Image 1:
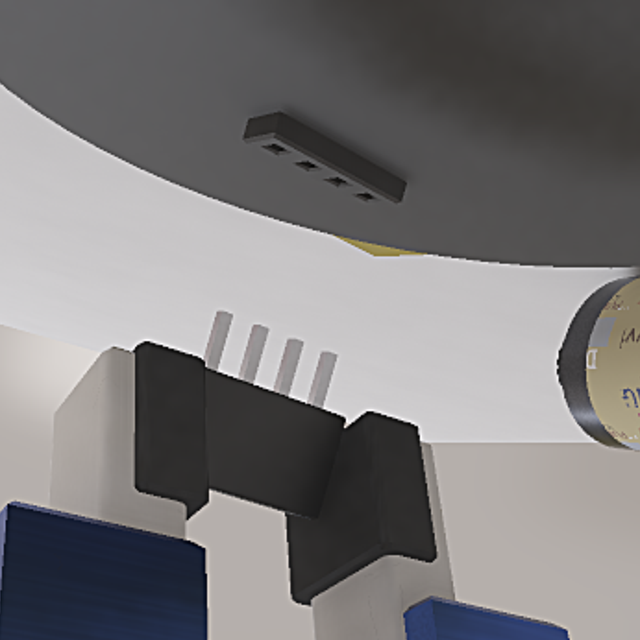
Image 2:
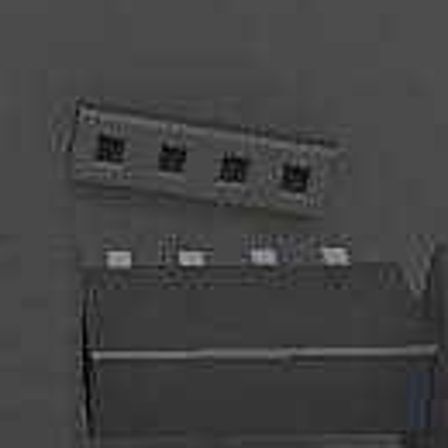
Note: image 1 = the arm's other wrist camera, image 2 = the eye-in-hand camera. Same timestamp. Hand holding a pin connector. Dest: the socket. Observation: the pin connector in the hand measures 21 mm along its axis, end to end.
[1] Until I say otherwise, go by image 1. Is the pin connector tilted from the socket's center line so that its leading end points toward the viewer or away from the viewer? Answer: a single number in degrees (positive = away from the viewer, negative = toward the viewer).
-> 2

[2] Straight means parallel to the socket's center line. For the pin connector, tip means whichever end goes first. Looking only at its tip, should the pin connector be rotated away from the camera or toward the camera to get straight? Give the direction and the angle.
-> Toward the camera, 2°

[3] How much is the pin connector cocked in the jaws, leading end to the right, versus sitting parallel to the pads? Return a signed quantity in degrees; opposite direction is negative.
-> 2

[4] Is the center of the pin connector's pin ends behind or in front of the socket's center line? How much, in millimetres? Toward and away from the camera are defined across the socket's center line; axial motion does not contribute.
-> 0 mm

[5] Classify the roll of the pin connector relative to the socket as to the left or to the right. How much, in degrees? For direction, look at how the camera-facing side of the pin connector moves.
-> Left, 10°

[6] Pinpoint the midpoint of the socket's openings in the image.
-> (323, 174)

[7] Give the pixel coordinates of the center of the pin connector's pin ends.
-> (278, 333)

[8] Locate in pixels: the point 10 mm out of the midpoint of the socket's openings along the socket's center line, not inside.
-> (301, 254)

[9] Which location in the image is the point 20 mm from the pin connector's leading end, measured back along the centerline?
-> (233, 491)

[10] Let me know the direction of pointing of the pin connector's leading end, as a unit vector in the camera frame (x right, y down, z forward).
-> [0.28, -0.96, 0.01]

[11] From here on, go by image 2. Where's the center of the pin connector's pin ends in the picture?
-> (225, 260)

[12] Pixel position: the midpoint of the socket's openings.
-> (203, 166)

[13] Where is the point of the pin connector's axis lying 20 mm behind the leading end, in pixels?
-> (261, 392)

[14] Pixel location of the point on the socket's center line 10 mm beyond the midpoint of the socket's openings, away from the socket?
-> (213, 210)

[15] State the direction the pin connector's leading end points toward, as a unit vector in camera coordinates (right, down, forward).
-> [-0.04, -0.49, 0.87]

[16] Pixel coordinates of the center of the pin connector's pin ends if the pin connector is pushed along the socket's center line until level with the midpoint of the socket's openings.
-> (204, 167)

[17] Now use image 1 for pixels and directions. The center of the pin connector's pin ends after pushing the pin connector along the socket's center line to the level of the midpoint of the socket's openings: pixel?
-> (323, 174)
